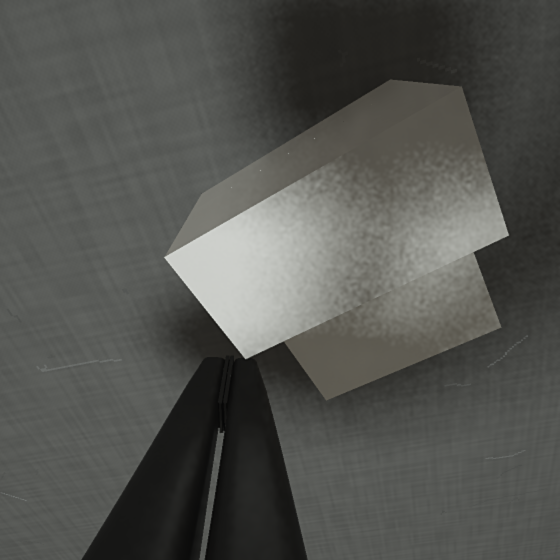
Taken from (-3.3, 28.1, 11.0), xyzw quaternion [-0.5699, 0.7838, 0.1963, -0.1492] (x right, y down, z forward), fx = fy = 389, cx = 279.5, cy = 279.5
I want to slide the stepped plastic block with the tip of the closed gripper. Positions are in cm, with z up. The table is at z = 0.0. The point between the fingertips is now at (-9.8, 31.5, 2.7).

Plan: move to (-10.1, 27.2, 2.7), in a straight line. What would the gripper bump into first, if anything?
Nothing
